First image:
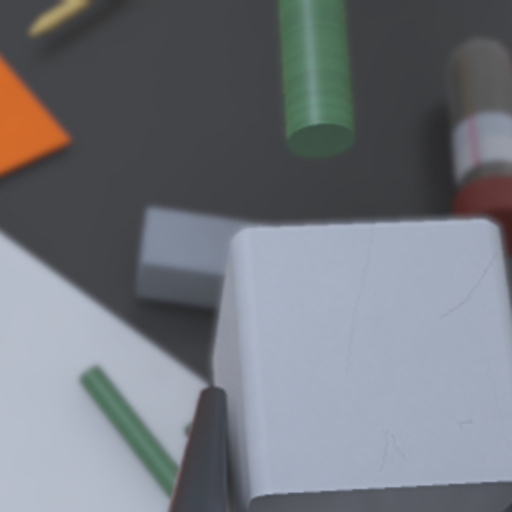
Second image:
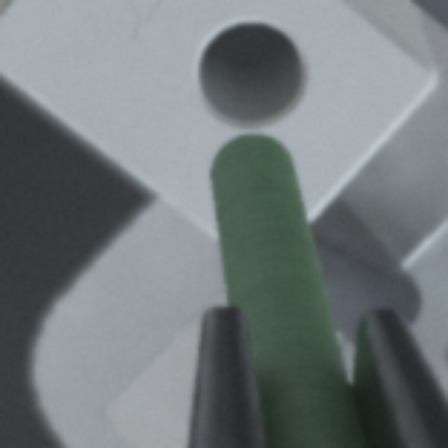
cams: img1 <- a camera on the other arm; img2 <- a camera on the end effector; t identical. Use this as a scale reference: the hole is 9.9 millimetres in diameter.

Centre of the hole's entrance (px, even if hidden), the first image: (361, 280)
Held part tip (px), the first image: (321, 140)
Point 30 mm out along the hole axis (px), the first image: (334, 41)
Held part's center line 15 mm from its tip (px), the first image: (312, 21)
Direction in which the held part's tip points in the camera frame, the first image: [0.04, 0.96, -0.26]
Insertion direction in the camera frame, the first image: [0.07, 0.96, -0.28]
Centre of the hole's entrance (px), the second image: (250, 73)
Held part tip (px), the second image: (252, 173)
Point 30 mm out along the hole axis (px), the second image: (262, 189)
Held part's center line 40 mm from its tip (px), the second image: (291, 372)
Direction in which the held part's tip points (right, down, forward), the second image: [-0.01, -0.43, 0.90]
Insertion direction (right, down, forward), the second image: [0.03, -0.44, 0.90]
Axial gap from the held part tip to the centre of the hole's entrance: 15.7 mm
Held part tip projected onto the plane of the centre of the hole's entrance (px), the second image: (247, 114)
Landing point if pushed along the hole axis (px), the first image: (334, 272)
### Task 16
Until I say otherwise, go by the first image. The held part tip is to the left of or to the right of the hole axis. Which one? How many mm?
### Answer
Left, 2.7 mm
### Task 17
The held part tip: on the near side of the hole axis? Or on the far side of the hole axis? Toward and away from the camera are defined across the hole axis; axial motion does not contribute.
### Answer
Near side
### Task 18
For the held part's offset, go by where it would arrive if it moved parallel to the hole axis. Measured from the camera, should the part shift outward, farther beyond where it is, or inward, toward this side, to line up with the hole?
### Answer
Outward
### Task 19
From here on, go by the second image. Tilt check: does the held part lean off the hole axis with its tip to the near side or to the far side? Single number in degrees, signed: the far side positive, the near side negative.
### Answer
+0.3
